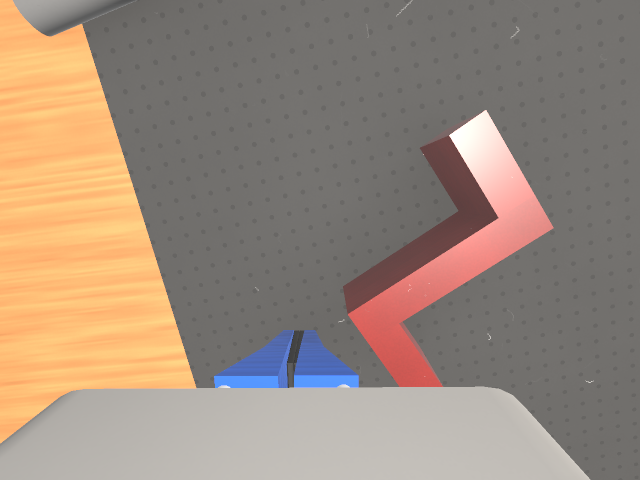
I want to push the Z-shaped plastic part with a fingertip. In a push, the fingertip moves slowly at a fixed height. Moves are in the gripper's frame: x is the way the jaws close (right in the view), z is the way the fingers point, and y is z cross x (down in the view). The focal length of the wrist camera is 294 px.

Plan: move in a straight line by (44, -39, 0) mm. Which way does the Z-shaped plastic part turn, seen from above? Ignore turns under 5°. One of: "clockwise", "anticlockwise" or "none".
clockwise

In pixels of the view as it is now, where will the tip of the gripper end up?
(400, 260)
